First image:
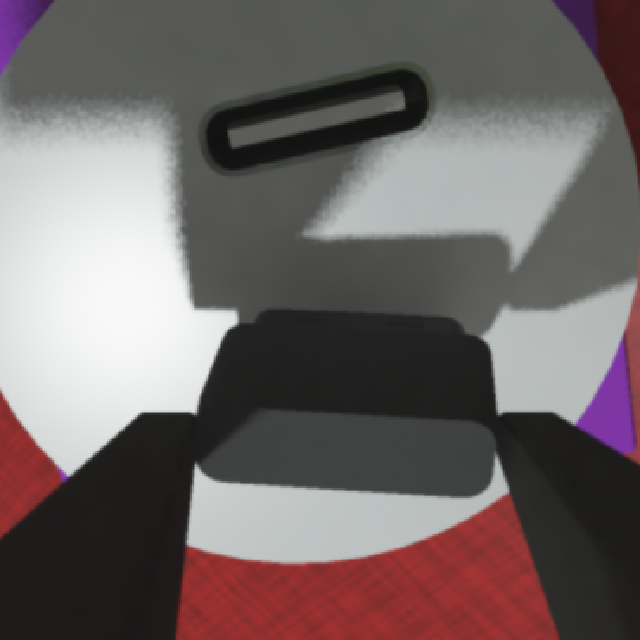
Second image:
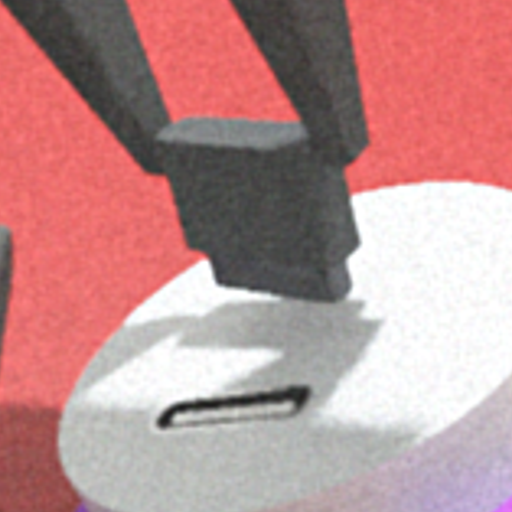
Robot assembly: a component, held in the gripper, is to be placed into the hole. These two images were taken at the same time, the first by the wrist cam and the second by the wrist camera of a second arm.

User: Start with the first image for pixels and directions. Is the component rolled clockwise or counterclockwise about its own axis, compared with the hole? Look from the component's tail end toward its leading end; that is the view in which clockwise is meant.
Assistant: clockwise
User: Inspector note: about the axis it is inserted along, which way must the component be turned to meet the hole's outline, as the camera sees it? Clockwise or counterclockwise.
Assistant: counterclockwise
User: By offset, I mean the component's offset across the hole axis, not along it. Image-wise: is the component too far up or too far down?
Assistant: Too far down
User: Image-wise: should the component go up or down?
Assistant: Up
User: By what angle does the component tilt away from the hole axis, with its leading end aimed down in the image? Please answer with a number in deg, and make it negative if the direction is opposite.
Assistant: -6
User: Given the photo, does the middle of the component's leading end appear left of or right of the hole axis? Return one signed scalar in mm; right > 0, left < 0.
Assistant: +6.1
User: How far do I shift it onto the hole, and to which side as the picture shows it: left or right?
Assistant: 6.1 mm to the left
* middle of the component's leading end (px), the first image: x=357, y=337
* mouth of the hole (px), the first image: x=316, y=120
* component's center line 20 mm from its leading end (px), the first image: x=348, y=406
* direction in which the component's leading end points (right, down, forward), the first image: [0.13, -0.50, 0.86]
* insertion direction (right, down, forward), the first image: [0.00, -0.40, 0.92]
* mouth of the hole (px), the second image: x=229, y=409
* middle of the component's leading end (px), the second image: x=282, y=285
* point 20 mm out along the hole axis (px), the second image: x=180, y=315
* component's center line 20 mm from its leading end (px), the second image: x=256, y=188
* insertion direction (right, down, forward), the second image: [0.42, 0.82, 0.39]
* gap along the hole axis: 4.7 mm
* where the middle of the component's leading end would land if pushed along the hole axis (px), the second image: x=292, y=306
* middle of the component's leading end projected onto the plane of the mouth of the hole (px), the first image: x=355, y=326
